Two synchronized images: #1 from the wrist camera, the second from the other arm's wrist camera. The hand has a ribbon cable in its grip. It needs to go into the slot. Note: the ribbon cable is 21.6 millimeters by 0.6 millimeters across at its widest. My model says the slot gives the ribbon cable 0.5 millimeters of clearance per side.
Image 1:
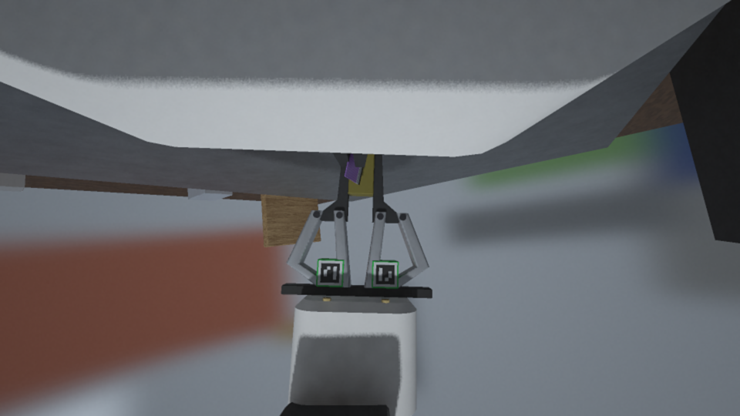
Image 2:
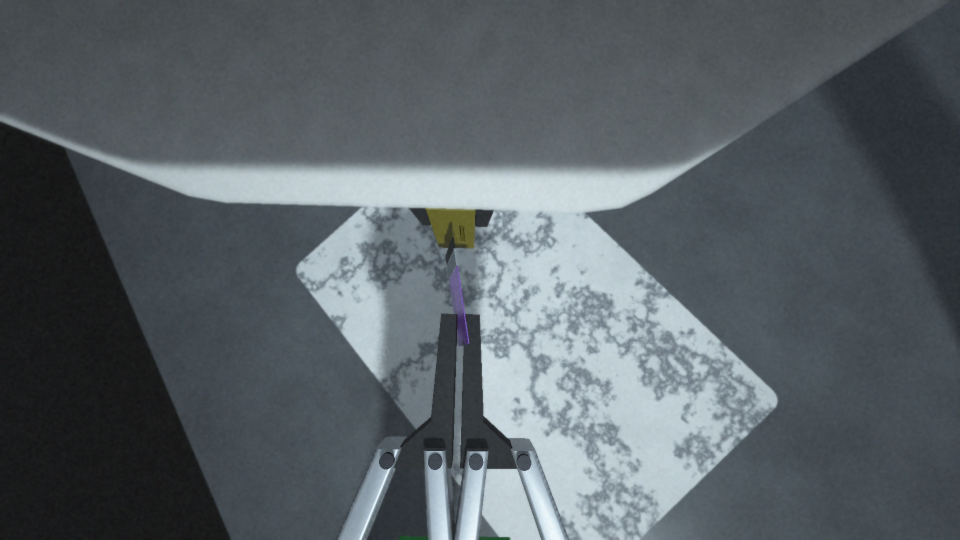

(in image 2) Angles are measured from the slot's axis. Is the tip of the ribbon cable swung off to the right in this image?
No.
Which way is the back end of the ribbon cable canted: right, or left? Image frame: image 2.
It's canted right.
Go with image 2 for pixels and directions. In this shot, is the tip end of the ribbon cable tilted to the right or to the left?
It's tilted to the left.
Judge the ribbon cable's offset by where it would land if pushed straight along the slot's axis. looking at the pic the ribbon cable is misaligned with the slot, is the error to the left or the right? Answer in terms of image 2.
to the left
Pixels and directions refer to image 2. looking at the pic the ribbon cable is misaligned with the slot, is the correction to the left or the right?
to the right
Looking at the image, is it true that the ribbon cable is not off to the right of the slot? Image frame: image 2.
Yes
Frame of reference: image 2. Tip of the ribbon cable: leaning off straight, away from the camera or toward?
Away
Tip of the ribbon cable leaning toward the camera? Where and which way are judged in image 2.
No
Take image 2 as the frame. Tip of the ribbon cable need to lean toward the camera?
Yes
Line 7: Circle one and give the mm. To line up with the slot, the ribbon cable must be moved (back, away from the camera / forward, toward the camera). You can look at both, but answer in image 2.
Back, away from the camera, 12.2 mm
